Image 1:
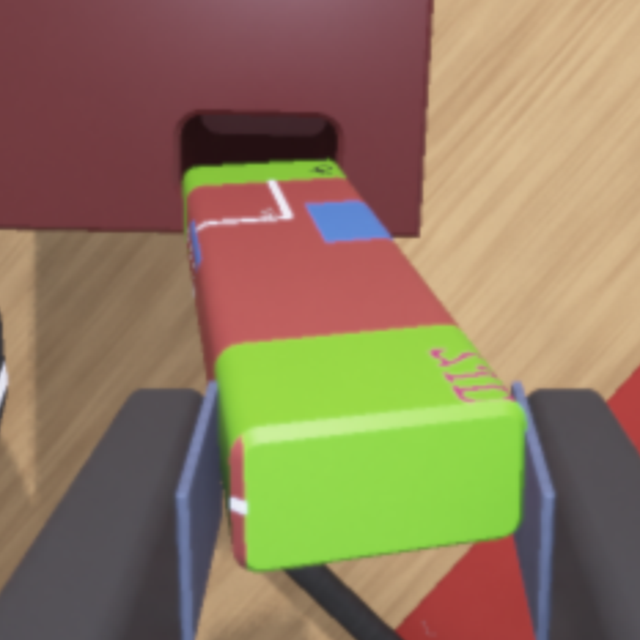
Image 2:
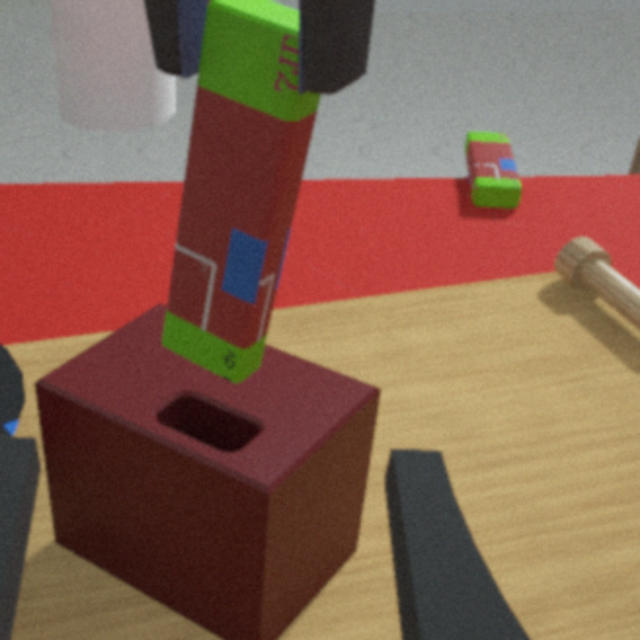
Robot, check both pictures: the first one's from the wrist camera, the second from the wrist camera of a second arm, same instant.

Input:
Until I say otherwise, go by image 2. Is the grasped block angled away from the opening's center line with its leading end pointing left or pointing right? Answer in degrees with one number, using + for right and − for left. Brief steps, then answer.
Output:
Leading end at x=210, y=356
50 mm back along its center line: x=244, y=164
If it were straight, that would be at x=213, y=157
The difference has a component of 31.9 px right
At about 4.72 px/mm, that's 31.9 / 4.72 = 6.8 mm
Its back end leans asin(6.8 / 50) = 8° that way, so its leading end points left
So: -8
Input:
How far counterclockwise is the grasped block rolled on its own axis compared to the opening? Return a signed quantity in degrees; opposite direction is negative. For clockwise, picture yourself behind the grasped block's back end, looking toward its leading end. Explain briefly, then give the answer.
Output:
Across its leading end, its midline runs from x=174, y=337 to x=247, y=375
Matched to the opening, that would run from x=176, y=336 to x=246, y=376
So it's rolled about 3° counterclockwise
So: +3
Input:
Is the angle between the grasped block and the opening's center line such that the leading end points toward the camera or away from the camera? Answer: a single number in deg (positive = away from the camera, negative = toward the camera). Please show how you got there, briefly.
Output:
If it were straight, the grasped block would be seen about 57° from end-on
It's seen about 55° from end-on
Its back end leans 57 - 55 = 2° toward the camera, so its leading end points away from the camera
So: +2
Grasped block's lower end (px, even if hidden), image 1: x=262, y=200
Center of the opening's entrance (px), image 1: x=258, y=160
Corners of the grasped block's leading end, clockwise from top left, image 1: x=188, y=172, x=332, y=163, x=333, y=228, x=190, y=238
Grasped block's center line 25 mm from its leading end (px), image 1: x=285, y=254
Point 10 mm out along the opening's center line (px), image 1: x=256, y=177
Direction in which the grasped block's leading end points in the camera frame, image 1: [-0.21, -0.14, 0.97]
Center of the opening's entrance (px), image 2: x=207, y=419
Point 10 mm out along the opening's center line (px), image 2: x=207, y=388
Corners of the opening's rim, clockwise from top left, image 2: x=149, y=415, x=184, y=389, x=266, y=424, x=232, y=453
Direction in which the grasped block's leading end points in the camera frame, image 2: [-0.13, 0.73, 0.67]
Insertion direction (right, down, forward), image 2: [0.00, 0.77, 0.63]
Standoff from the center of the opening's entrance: 20.3 mm
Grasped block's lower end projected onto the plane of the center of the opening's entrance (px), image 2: x=209, y=422
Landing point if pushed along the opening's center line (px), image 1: x=265, y=163
